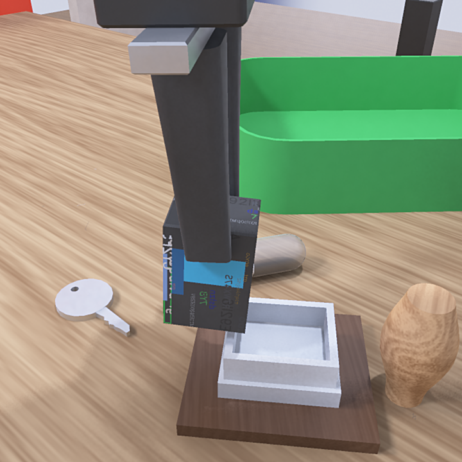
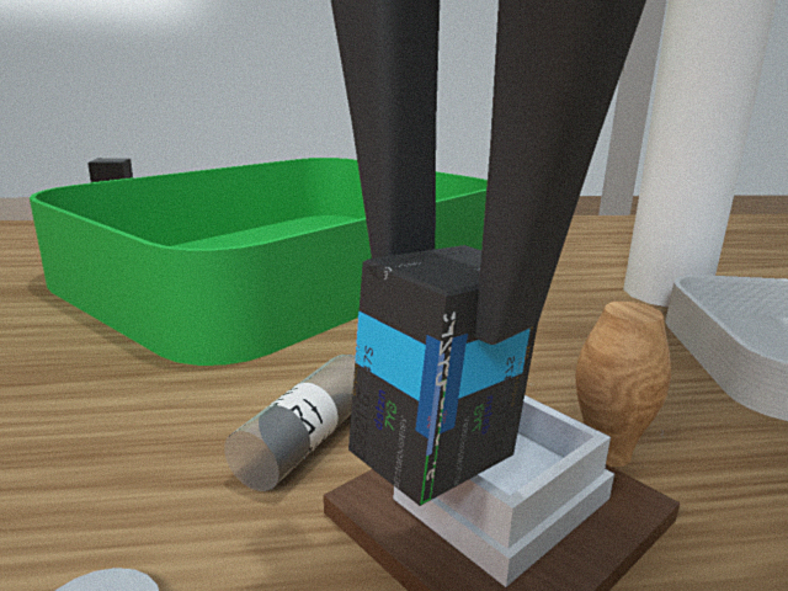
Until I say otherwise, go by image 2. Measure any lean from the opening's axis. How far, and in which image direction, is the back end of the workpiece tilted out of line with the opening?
3.3° to the right

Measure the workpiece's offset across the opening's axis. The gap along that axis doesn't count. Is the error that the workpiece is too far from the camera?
No

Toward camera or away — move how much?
23 mm away from the camera.

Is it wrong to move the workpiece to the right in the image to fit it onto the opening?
No

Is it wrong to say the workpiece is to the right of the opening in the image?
Yes

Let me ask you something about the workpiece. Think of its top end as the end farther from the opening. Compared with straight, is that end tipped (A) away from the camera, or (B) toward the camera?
A
